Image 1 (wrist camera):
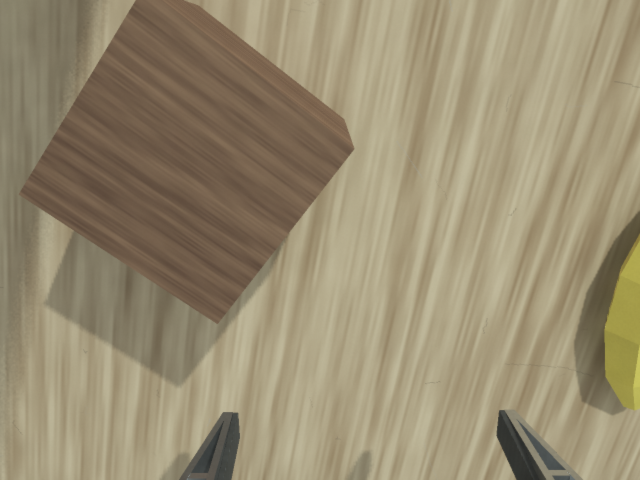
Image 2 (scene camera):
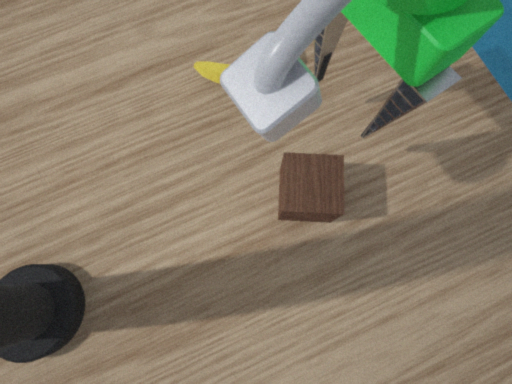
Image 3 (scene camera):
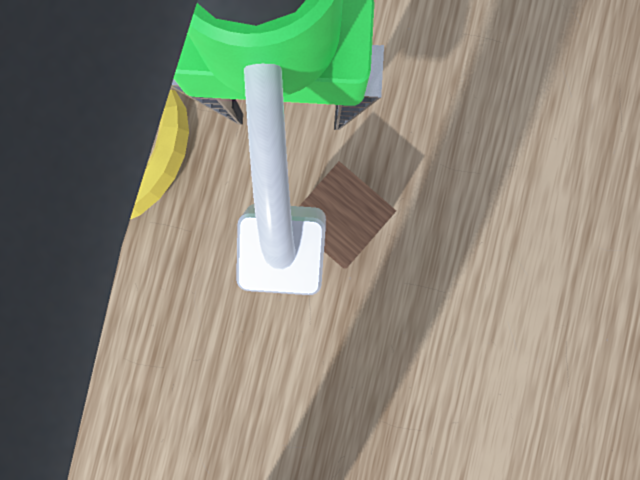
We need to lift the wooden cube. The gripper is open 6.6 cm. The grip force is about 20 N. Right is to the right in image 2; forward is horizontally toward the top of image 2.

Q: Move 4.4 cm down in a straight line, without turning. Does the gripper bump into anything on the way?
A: No.
